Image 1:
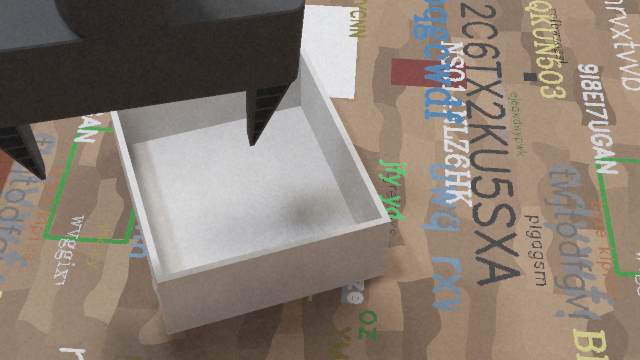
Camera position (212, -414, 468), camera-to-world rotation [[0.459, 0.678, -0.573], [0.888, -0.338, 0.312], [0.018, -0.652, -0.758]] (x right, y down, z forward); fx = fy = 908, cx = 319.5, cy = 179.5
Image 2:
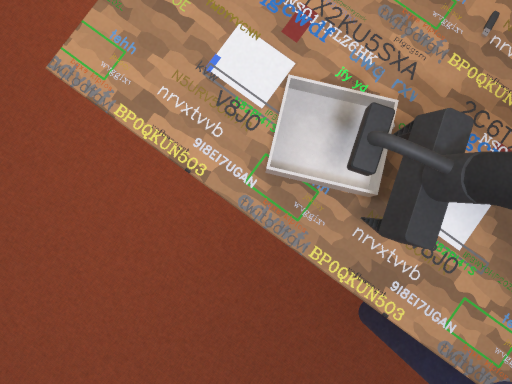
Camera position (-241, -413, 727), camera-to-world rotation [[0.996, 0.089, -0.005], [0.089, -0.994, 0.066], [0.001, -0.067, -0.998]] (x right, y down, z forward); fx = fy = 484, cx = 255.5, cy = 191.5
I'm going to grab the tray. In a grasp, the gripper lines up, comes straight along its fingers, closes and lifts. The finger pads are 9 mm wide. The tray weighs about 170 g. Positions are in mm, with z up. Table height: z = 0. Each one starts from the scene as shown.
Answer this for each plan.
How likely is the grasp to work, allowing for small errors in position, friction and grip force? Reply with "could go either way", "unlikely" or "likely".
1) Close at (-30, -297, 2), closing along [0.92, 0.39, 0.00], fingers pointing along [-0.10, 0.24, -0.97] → unlikely
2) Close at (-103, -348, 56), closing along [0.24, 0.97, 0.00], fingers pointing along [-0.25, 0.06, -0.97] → unlikely
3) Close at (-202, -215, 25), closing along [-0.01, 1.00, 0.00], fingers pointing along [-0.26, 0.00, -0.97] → likely
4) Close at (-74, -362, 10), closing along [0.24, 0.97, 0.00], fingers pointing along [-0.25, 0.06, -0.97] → unlikely
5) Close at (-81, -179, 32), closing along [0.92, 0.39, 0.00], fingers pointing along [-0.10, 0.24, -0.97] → unlikely
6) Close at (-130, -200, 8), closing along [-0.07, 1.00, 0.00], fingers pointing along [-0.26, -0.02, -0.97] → likely
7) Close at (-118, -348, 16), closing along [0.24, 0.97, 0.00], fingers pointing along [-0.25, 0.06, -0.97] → likely
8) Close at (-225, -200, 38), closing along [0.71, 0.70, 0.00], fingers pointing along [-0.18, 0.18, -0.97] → unlikely
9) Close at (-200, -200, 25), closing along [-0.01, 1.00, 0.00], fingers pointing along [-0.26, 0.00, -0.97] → likely
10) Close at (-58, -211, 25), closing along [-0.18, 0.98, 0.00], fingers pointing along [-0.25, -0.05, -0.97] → unlikely
